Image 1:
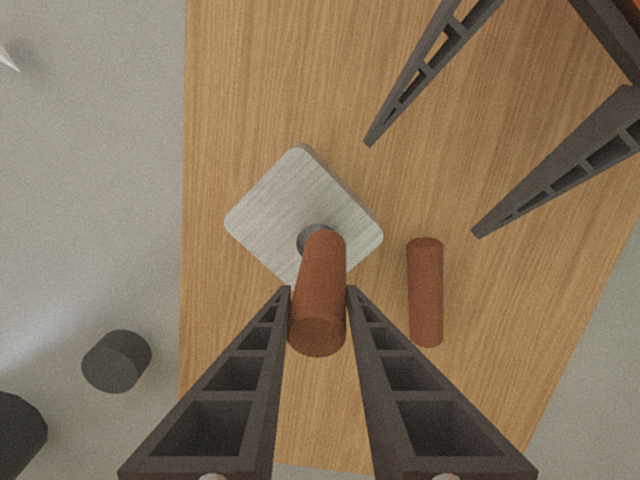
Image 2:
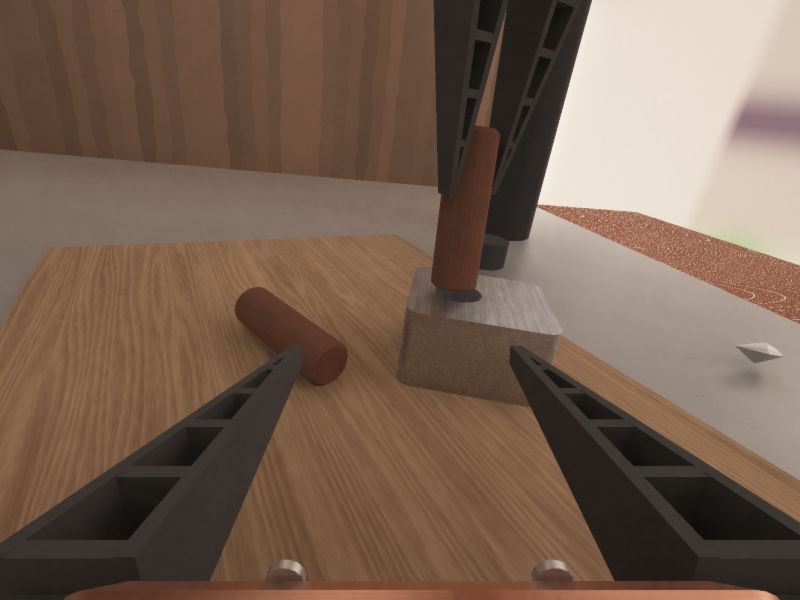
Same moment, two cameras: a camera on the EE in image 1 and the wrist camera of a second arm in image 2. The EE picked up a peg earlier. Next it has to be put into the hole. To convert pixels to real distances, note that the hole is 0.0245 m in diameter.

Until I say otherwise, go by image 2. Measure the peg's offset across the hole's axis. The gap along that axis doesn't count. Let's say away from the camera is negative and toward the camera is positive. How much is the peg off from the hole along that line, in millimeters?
+3 mm

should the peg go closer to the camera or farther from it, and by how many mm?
farther from the camera, 3 mm

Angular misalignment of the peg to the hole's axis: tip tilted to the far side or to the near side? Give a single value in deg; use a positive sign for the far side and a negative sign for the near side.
-7

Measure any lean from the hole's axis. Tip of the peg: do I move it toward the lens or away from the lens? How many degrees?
Away from the lens, 7°

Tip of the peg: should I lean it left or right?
Left.

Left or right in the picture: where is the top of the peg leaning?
Left

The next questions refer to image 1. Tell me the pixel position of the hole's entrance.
(317, 244)

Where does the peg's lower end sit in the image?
(325, 246)

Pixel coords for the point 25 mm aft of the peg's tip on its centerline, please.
(323, 269)

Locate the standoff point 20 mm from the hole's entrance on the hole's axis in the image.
(316, 257)

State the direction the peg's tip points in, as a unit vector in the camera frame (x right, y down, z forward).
[0.09, -0.44, 0.89]

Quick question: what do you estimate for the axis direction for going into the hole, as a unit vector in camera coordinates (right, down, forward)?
[0.03, -0.34, 0.94]

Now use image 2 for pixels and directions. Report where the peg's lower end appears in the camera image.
(452, 286)

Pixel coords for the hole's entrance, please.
(458, 292)

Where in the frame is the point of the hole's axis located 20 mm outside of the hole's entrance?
(465, 255)

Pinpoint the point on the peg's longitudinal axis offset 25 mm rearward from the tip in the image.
(459, 238)

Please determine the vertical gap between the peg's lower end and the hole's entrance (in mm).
4

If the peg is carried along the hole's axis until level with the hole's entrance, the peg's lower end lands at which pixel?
(451, 293)

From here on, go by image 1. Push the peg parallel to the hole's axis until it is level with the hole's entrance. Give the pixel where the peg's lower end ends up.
(325, 244)
